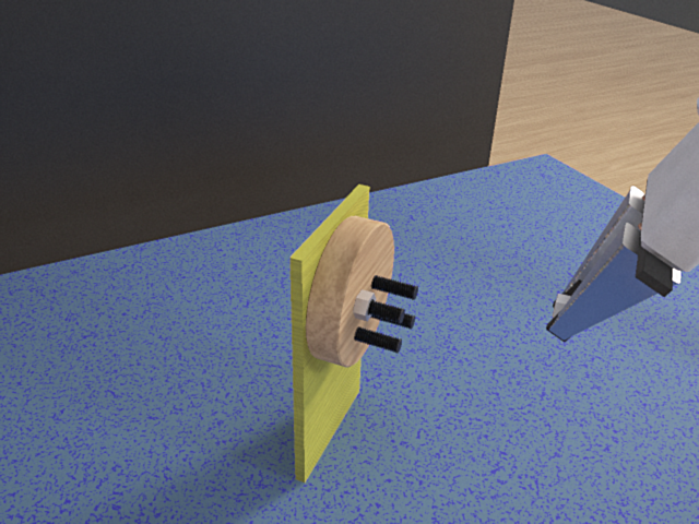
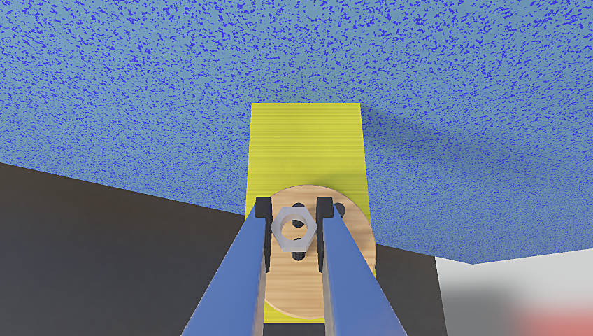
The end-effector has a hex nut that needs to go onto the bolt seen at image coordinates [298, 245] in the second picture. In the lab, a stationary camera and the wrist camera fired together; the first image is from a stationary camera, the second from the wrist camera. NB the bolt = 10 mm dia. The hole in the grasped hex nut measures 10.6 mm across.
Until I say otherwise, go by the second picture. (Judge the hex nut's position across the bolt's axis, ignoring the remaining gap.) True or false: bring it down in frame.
False

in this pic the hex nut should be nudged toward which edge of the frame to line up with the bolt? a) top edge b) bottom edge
a

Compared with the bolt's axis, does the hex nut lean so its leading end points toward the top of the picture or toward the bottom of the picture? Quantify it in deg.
0 deg
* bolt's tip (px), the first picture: (416, 293)
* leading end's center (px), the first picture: (554, 308)
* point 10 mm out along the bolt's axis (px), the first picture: (431, 297)
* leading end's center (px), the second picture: (294, 232)
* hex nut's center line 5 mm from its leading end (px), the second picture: (294, 229)
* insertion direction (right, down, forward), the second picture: [0.00, 0.41, 0.91]
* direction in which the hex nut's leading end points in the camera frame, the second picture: [0.03, 0.41, 0.91]
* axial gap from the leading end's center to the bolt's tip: 84.3 mm
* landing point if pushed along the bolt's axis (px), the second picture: (294, 266)
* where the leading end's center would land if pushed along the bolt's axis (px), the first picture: (419, 273)

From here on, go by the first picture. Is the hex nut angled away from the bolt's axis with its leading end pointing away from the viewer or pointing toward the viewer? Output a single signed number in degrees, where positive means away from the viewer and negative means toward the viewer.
-2
